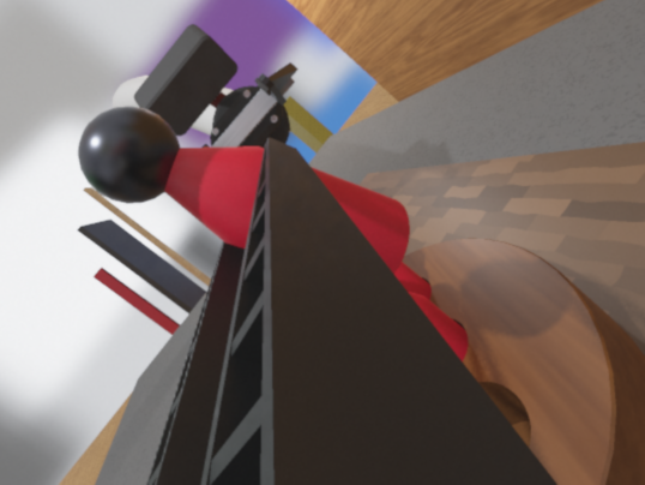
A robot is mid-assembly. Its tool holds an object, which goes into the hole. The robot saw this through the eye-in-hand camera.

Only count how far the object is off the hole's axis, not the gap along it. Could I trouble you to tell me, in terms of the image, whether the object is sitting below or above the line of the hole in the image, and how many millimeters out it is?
Above, 22.4 mm
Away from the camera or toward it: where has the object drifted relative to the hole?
Toward it
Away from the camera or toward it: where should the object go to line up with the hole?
Away from it
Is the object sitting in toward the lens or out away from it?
in
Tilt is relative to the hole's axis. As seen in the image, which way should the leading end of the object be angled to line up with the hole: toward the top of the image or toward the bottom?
bottom
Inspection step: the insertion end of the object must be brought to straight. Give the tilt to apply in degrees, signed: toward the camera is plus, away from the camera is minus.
6°
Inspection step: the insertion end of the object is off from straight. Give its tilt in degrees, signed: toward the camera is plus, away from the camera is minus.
-6°
